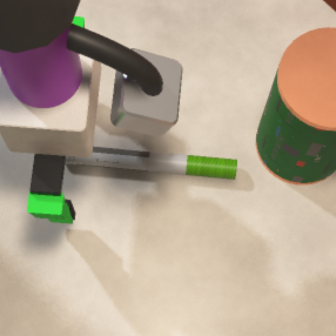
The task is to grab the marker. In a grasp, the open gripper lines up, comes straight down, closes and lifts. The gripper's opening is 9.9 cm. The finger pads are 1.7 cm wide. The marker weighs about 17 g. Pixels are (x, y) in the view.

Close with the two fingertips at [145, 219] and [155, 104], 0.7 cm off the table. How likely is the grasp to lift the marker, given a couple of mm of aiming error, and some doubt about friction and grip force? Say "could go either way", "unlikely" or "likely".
likely
